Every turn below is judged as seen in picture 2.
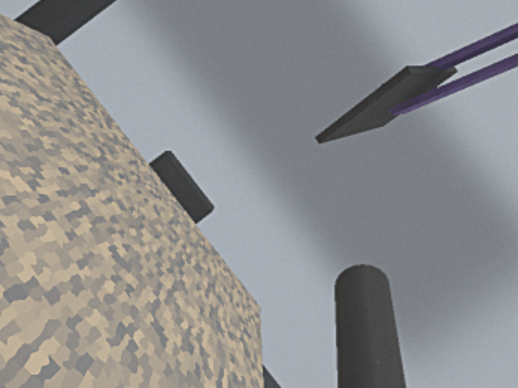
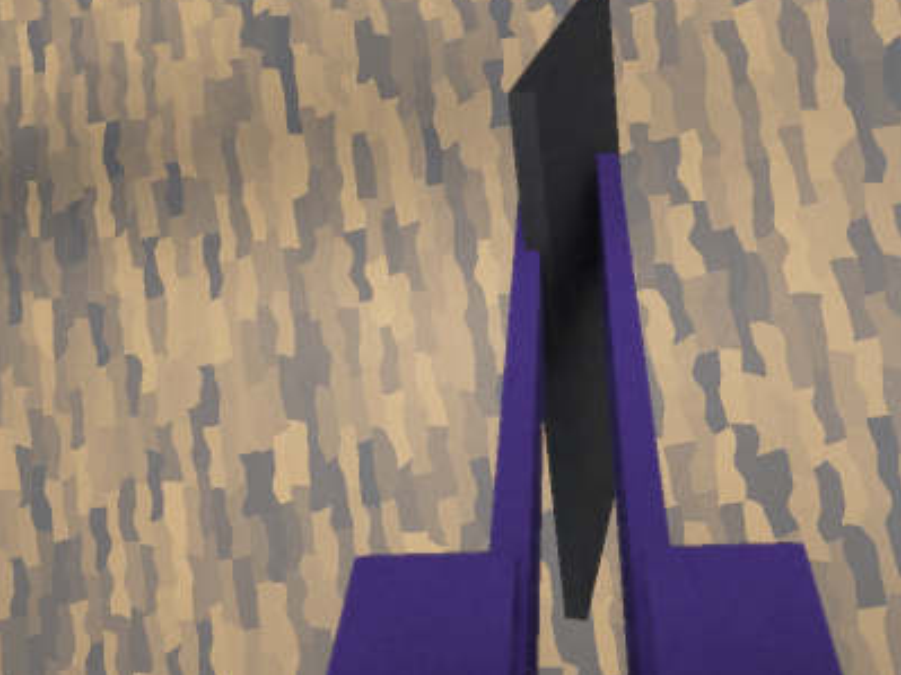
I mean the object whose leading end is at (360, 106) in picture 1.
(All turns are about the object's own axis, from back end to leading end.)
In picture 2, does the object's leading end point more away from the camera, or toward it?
Away
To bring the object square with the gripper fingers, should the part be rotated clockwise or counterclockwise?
Counterclockwise
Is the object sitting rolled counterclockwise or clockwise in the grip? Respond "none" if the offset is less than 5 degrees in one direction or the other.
Clockwise
